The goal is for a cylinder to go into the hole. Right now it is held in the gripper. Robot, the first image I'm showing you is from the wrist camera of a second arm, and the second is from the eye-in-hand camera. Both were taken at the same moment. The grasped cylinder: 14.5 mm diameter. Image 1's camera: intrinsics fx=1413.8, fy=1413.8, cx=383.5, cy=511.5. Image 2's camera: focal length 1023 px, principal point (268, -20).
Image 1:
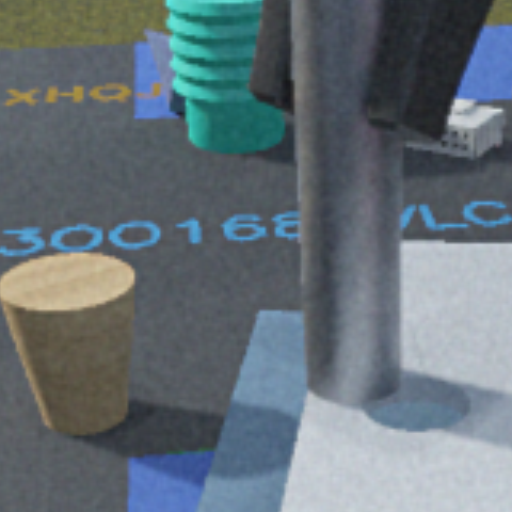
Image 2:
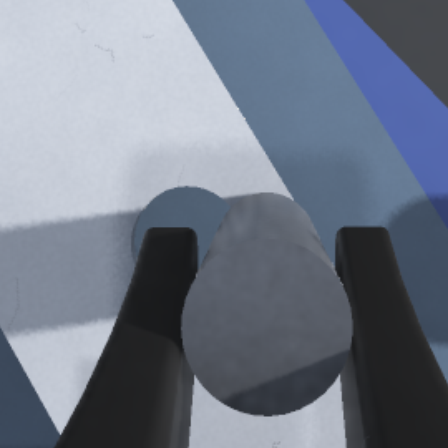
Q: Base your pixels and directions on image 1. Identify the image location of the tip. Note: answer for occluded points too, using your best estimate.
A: (353, 380)
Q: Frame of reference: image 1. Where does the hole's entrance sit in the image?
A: (416, 403)
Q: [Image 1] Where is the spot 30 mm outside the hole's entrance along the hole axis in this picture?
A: (417, 210)
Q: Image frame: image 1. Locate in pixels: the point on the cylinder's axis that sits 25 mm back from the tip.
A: (350, 224)
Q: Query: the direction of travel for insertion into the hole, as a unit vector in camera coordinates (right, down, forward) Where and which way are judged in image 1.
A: [0.01, 0.83, 0.56]
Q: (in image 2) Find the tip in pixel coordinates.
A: (266, 243)
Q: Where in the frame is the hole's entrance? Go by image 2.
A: (186, 243)
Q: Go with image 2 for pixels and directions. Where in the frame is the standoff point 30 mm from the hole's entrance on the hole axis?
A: (166, 270)
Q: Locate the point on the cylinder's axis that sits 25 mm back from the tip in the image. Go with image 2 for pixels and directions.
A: (266, 266)
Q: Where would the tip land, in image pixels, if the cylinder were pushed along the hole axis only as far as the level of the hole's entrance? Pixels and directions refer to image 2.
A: (266, 243)
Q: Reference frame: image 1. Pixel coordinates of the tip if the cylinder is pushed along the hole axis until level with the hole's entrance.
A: (353, 382)
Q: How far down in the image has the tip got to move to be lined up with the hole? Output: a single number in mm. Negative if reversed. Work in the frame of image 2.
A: 0.0
